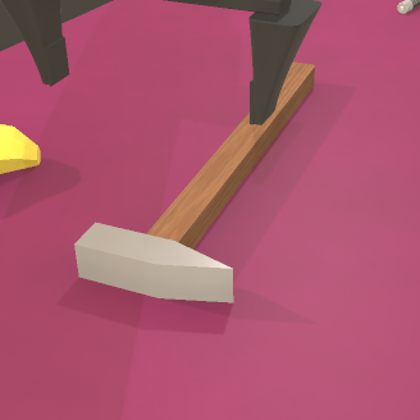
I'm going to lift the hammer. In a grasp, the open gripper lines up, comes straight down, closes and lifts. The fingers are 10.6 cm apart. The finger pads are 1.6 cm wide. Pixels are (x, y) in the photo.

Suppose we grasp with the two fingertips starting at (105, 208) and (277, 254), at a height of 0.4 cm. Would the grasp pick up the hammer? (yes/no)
yes
